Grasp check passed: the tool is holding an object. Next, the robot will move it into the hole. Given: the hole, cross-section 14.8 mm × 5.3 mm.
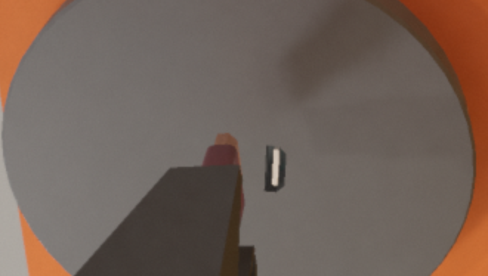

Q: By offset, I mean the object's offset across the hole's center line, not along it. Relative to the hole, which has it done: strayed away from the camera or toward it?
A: toward

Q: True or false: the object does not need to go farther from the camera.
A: False

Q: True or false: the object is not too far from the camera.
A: True

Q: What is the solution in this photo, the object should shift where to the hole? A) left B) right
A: B

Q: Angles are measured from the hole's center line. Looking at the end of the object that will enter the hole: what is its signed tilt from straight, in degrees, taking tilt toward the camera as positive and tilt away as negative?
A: -6°

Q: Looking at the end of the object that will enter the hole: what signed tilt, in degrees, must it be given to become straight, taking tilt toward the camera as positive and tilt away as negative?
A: 6°

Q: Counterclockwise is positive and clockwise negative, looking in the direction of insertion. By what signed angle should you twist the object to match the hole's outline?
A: -9°

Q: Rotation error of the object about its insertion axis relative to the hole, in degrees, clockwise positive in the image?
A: -9

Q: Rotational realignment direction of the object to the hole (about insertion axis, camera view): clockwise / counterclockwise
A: clockwise
